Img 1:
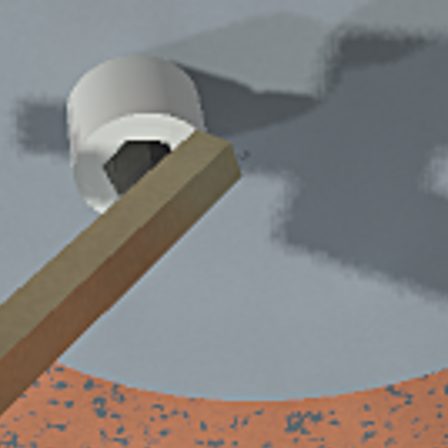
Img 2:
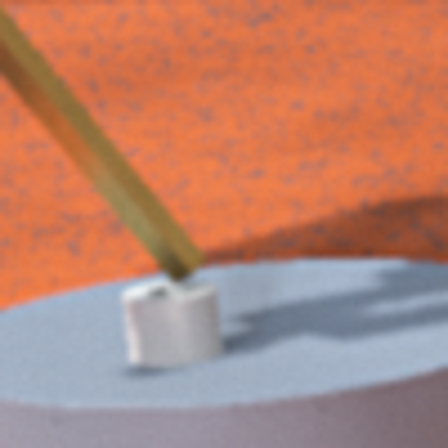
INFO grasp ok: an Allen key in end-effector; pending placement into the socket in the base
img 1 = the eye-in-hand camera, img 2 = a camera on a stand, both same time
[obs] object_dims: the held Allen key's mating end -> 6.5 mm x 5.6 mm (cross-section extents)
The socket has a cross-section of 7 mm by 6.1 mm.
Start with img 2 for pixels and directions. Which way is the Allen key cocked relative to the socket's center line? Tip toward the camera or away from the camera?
Away
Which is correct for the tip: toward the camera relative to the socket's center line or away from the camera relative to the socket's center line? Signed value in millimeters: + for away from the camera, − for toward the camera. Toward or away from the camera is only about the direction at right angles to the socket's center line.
5
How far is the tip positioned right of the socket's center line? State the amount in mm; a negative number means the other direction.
3
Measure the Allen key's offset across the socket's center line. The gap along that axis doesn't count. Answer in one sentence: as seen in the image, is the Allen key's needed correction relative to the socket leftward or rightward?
Its needed correction is leftward.
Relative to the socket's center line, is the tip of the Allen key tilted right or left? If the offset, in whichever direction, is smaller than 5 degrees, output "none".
Right
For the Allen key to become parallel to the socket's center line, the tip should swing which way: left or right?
Left
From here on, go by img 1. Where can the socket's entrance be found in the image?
x=142, y=168
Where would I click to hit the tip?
x=209, y=162
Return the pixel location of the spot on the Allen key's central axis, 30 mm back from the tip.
x=46, y=316
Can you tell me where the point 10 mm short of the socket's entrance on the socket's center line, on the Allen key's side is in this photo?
x=154, y=242
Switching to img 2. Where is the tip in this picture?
x=188, y=268
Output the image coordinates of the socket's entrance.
x=170, y=290
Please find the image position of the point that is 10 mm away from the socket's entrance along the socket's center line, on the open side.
x=161, y=215
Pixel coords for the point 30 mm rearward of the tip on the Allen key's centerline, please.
x=50, y=100
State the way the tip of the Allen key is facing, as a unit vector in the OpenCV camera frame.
[0.46, 0.69, 0.56]
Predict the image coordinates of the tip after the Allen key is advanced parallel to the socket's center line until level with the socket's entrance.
x=189, y=280
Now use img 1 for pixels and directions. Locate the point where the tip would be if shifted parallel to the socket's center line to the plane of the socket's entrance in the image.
x=206, y=151
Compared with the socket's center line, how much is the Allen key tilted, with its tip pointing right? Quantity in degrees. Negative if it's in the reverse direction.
28
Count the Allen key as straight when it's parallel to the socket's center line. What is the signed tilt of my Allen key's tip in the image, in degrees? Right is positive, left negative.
28°
